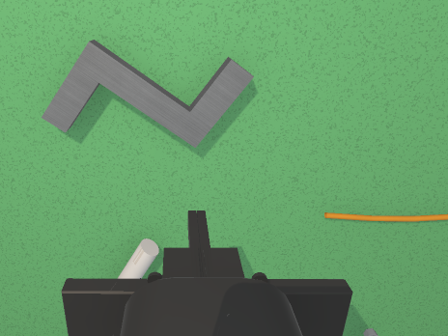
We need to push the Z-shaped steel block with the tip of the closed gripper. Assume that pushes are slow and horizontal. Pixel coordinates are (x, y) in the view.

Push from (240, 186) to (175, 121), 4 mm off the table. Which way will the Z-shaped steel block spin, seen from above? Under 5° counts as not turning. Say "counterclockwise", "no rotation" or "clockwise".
no rotation
